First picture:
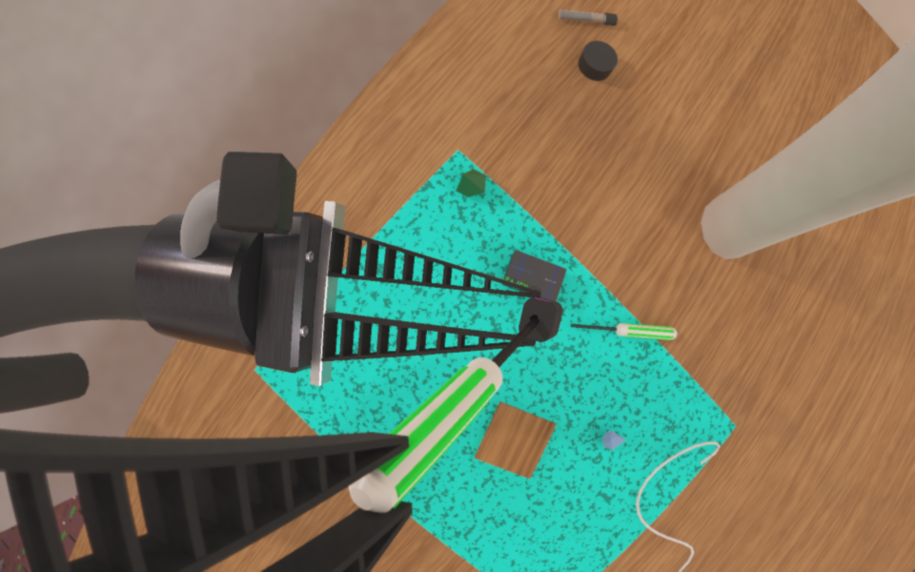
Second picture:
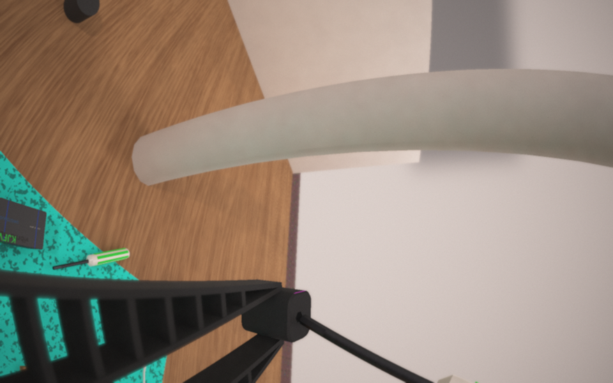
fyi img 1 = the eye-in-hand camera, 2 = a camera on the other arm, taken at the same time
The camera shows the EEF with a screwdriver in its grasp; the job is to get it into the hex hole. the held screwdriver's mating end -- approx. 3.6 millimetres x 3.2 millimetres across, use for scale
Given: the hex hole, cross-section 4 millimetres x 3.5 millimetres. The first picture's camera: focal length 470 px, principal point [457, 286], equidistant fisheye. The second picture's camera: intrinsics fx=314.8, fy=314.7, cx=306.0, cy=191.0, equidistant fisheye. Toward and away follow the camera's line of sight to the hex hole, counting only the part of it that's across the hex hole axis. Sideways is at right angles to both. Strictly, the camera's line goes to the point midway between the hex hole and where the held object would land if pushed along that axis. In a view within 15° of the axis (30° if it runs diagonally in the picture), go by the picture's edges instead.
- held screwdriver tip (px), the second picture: [302, 318]
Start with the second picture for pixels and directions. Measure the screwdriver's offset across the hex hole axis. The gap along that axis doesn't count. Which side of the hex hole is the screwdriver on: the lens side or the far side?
the far side
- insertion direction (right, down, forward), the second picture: [-0.85, 0.05, 0.52]
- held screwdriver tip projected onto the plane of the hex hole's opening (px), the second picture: [300, 318]
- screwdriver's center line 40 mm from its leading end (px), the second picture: [410, 378]
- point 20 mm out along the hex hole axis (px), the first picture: [523, 320]
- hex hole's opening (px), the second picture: [299, 317]
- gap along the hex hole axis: 1 mm
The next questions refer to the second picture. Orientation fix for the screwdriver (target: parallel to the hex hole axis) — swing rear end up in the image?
yes
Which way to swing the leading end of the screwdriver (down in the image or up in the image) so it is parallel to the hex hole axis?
down
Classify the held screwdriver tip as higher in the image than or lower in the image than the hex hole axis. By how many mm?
0 mm
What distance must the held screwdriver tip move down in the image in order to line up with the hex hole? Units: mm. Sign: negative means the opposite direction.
0
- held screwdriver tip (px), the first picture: [535, 321]
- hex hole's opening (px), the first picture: [534, 318]
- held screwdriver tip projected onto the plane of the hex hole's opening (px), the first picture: [535, 321]
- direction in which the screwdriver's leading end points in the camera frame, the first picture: [0.46, -0.27, 0.85]
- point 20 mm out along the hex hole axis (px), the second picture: [355, 326]
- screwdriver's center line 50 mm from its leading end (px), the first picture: [485, 374]
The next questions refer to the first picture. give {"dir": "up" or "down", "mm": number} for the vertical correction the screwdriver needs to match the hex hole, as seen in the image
{"dir": "up", "mm": 1}
